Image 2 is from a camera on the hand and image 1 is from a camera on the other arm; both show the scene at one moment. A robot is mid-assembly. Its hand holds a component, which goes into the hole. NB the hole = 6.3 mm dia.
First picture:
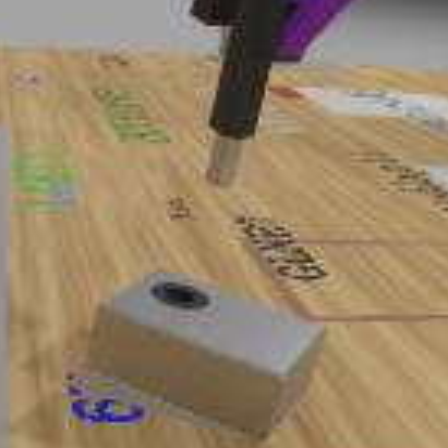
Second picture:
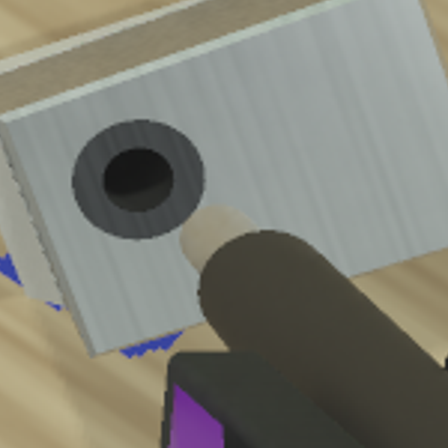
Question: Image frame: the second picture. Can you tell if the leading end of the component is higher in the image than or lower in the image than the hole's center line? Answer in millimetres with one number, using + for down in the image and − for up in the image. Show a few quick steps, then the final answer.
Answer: Tip at [214, 234], hole at [137, 180]
Gap along the axis ≈ 23.2 mm
Pushed straight in, it lands at [142, 148]
Its miss has a component of 32.1 px up in the image
Scale that way ≈ 10.34 px/mm
Offset = 32.1 / 10.34 = 3.1 mm
Final answer: -3.1
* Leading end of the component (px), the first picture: [217, 184]
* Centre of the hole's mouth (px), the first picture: [180, 296]
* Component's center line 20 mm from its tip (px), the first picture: [242, 83]
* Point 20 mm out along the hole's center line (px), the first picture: [201, 200]
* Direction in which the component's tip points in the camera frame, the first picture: [-0.18, 0.93, 0.33]
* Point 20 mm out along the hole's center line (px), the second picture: [196, 257]
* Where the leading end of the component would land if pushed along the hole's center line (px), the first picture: [192, 294]
